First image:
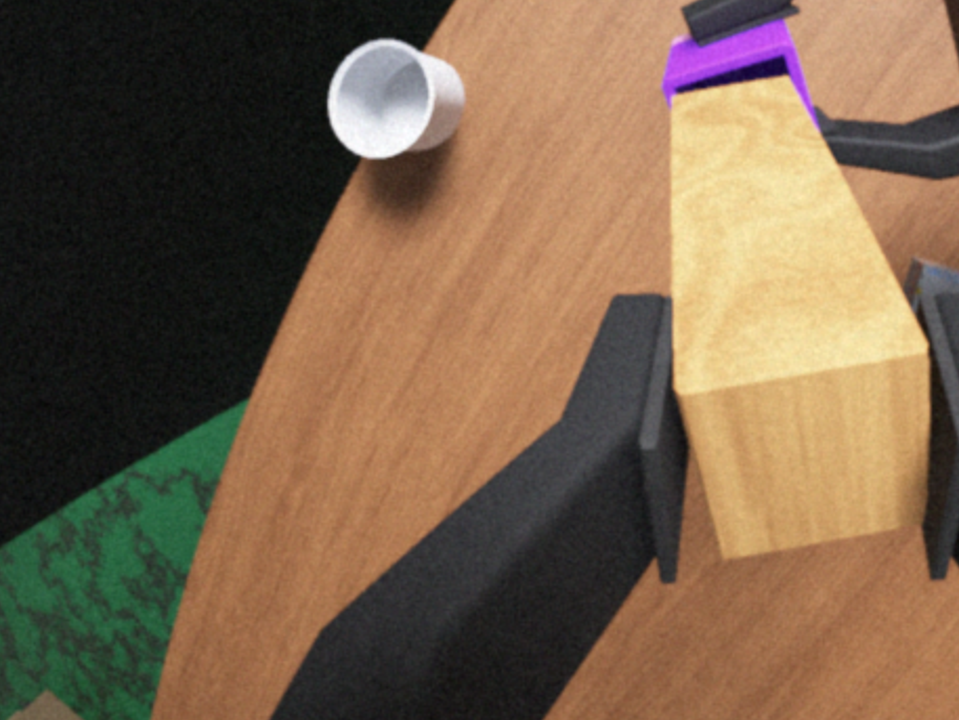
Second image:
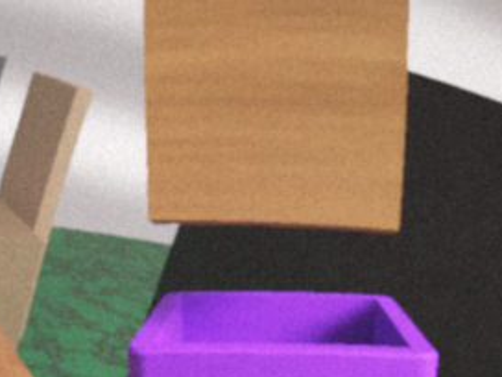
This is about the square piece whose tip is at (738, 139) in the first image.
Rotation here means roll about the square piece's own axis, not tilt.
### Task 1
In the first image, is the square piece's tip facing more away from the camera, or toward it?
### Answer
Away
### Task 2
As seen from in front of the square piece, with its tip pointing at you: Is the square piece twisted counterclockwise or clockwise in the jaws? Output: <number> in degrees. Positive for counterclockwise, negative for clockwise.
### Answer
-8
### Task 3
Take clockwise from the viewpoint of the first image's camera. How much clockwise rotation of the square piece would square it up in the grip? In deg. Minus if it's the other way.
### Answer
8
